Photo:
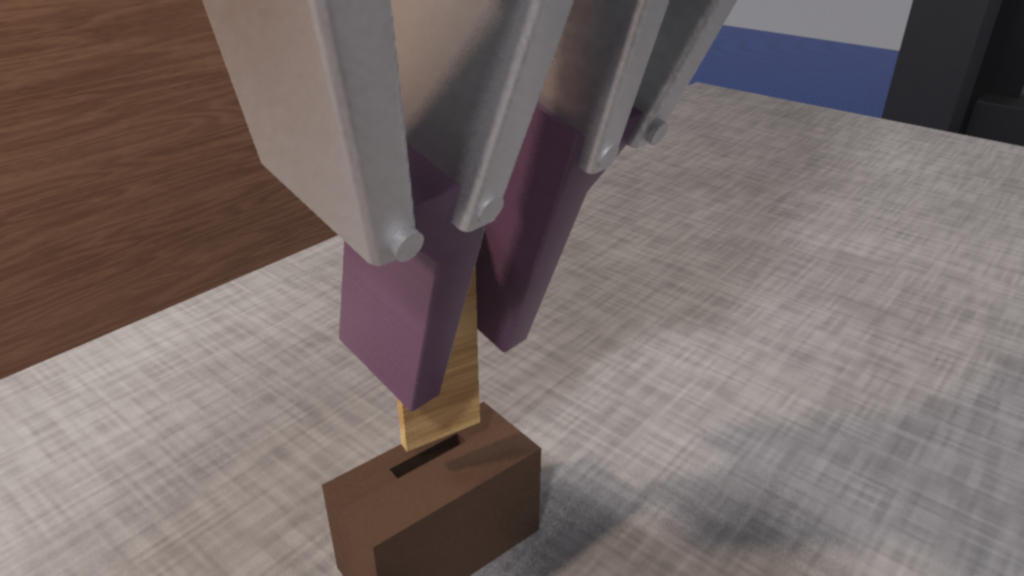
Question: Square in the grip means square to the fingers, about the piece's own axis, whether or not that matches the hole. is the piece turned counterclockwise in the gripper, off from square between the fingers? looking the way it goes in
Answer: no
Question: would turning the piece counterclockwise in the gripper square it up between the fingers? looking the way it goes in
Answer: yes
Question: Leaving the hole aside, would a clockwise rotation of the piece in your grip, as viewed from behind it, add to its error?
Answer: Yes
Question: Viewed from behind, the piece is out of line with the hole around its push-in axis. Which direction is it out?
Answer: Clockwise
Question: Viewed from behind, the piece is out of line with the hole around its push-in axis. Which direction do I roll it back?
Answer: Counterclockwise
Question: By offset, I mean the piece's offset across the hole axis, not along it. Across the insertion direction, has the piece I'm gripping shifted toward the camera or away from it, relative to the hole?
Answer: It has shifted toward the camera.
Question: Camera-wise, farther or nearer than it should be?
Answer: Nearer
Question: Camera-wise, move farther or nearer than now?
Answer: Farther
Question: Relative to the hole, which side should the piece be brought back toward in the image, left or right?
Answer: Left
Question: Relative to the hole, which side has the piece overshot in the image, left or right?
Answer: Right
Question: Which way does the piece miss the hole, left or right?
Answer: right
